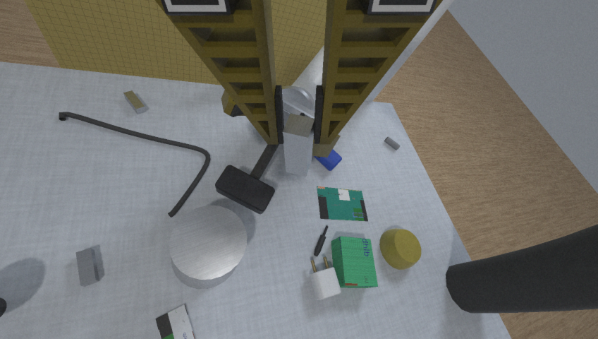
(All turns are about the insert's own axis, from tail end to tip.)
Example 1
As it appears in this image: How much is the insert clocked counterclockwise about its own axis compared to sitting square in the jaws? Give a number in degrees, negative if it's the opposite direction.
-16
